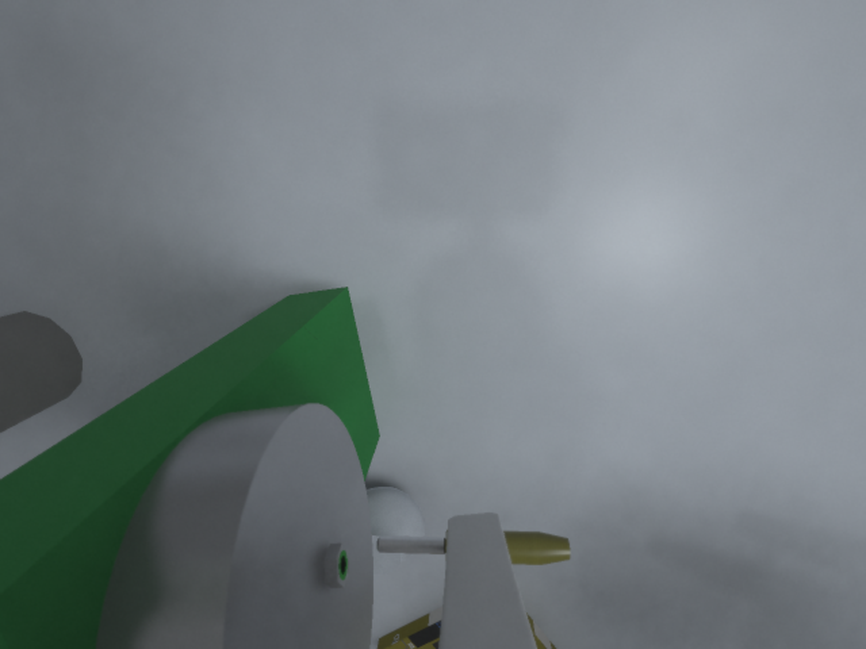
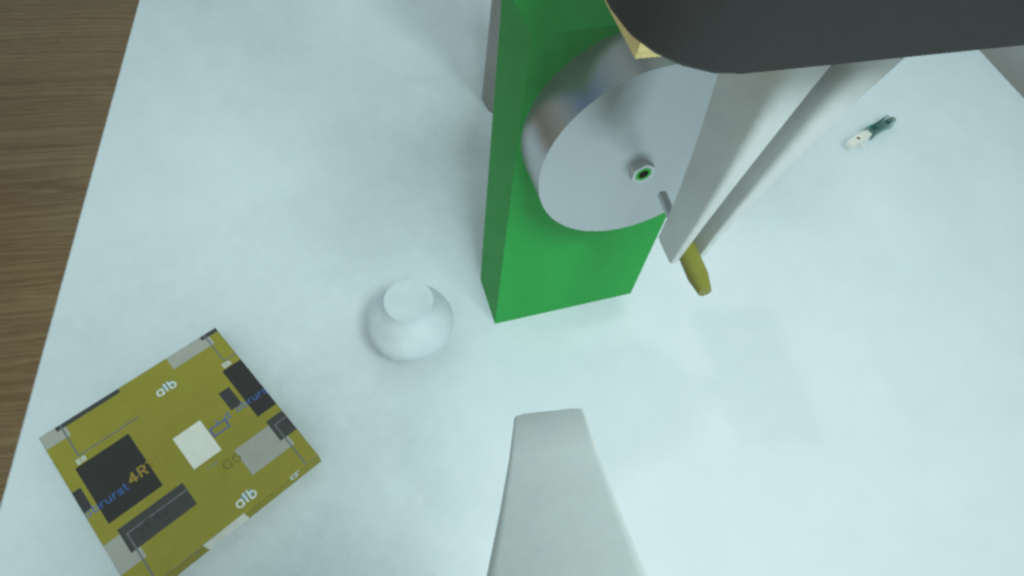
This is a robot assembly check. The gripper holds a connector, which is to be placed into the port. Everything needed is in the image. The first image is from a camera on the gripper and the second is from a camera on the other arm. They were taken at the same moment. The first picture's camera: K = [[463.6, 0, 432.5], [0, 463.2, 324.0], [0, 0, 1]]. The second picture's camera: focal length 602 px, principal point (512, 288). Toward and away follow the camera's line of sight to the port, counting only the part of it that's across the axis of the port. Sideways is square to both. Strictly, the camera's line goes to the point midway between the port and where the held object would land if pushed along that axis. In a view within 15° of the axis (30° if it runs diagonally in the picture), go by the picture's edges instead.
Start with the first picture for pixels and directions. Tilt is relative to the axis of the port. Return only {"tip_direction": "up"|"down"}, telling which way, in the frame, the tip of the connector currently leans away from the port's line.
{"tip_direction": "up"}
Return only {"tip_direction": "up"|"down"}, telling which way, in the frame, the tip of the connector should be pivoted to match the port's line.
{"tip_direction": "down"}
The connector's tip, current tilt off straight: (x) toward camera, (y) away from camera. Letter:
x
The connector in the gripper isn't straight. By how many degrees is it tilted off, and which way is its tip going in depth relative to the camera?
4°, tip toward the camera
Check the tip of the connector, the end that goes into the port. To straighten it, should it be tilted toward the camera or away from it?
Away from it
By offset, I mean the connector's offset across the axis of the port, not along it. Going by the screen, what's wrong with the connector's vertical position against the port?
It's high
